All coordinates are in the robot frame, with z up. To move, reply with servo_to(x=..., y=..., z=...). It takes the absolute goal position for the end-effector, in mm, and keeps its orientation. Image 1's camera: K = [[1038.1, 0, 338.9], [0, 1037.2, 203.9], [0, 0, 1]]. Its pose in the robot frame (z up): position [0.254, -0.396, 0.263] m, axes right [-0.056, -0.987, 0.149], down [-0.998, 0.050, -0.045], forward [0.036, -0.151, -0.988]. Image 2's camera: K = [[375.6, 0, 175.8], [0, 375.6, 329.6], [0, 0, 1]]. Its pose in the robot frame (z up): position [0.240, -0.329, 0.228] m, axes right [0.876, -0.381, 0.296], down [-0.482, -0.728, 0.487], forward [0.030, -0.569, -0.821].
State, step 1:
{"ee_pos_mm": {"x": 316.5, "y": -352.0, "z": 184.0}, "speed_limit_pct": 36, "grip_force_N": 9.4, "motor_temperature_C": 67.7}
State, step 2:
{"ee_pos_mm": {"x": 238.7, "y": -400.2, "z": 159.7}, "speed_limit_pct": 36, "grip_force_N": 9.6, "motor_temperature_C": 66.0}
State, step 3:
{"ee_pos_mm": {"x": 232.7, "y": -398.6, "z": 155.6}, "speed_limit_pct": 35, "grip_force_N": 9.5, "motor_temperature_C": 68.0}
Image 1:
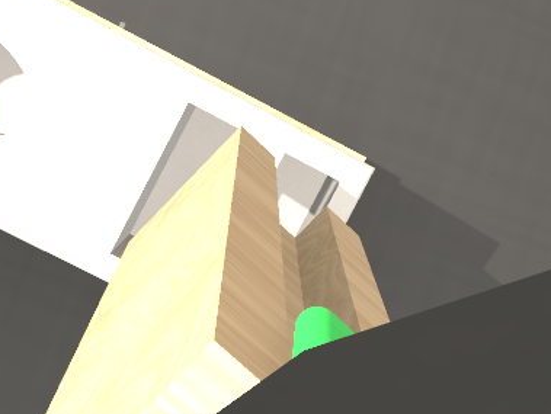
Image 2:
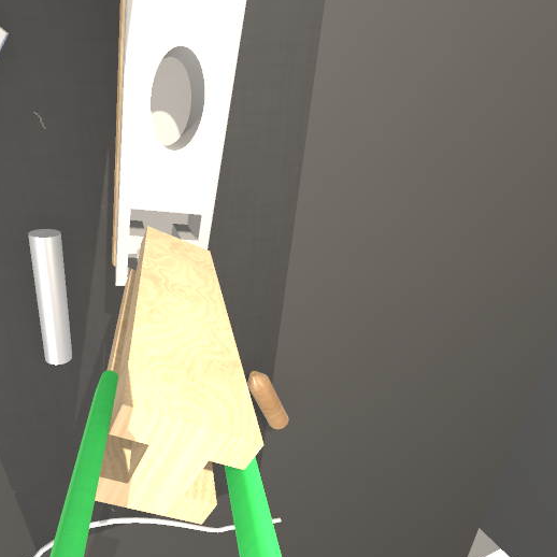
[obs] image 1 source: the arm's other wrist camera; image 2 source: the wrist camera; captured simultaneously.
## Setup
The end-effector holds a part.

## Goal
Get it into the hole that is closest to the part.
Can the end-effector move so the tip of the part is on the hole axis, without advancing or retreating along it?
servo_to(x=235.1, y=-394.5, z=155.6)
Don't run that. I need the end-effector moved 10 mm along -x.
servo_to(x=222.7, y=-398.6, z=155.6)
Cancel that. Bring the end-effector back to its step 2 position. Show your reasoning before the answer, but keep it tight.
Now at {"x": 232.7, "y": -398.6, "z": 155.6}
Move by {"x": 6.0, "y": -1.6, "z": 4.1}
x: 232.7 + 6.0 = 238.7
y: -398.6 - 1.6 = -400.2
z: 155.6 + 4.1 = 159.7
=> servo_to(x=238.7, y=-400.2, z=159.7)
